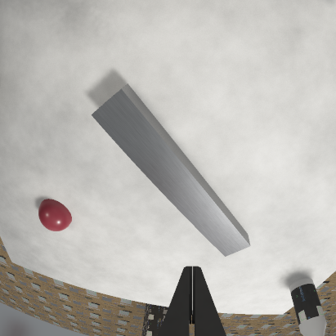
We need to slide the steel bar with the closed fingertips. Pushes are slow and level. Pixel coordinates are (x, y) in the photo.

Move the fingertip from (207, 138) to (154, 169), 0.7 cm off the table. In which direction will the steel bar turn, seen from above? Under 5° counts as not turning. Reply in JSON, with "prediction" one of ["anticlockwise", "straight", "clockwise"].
{"prediction": "anticlockwise"}
